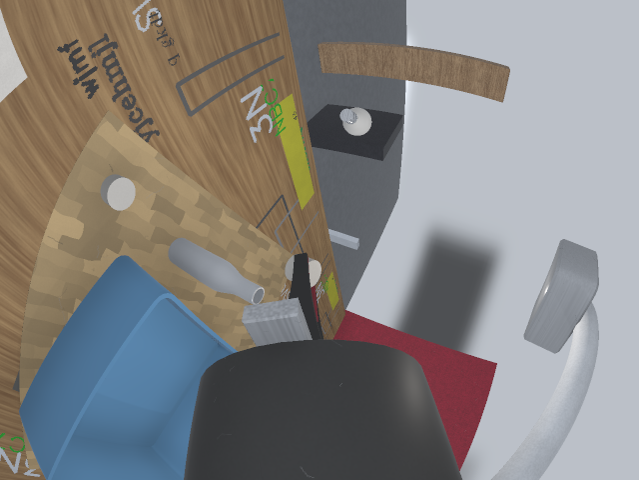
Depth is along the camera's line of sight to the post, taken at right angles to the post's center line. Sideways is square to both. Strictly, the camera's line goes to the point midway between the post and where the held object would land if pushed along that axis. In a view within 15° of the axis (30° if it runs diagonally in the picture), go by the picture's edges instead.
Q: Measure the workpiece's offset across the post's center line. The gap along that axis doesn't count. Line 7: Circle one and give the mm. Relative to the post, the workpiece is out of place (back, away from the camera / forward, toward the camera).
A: Back, away from the camera, 17.4 mm

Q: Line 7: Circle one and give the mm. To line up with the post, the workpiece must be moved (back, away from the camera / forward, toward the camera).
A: Forward, toward the camera, 17.4 mm

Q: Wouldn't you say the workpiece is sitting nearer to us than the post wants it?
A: No

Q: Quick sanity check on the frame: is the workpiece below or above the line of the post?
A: Above

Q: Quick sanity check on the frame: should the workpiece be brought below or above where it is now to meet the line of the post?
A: Below

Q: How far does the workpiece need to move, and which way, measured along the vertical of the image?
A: 23.7 mm toward the bottom

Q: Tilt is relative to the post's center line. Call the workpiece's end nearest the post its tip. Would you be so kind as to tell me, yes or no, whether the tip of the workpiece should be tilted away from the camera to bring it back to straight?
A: No

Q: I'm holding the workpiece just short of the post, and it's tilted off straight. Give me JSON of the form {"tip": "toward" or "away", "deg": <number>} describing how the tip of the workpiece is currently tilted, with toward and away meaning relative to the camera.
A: {"tip": "away", "deg": 16}

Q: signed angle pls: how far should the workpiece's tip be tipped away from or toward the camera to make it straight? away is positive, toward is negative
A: -16°
